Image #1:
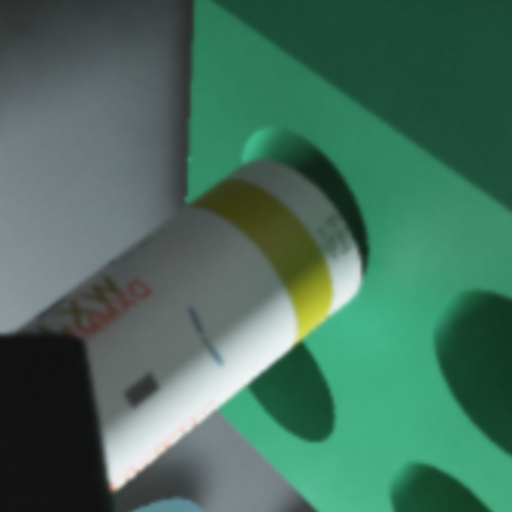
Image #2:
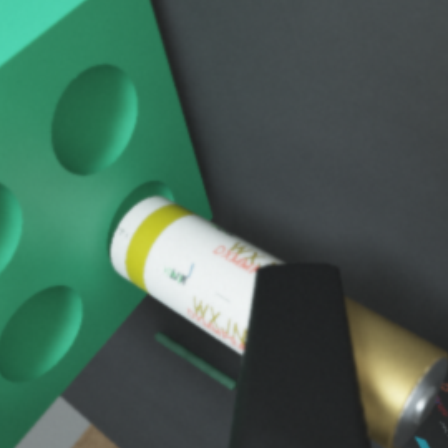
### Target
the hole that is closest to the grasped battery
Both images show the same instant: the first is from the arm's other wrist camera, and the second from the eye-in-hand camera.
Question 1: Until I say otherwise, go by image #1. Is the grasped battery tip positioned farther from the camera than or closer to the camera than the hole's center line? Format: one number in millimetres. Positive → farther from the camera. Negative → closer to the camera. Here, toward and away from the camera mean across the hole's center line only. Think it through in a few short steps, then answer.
Image #1: tip at (295, 230), hole at (302, 211)
Image #2: tip at (145, 236), hole at (142, 225)
Let g be the gap along the axis, d the offset away from image #1's camera, and s the offset downward in image #1
s ≈ 1.5 mm
In image #1 it looks 1.6 mm out along the axis: 0.85 g + 0.53 d = 1.6
In image #2 it looks 1.7 mm across the axis (down is positive): -0.86 d + 0.51 s = 1.7
Solving: g = 2.6 mm, d = -1.1 mm
Answer: -1.1
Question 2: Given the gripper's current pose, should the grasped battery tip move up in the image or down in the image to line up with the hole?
up
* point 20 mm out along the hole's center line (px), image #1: (156, 294)
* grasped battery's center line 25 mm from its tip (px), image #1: (124, 363)
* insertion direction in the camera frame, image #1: [0.83, -0.46, 0.31]
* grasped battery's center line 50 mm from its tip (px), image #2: (344, 356)
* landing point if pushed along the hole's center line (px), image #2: (136, 232)
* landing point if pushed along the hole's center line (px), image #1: (314, 219)
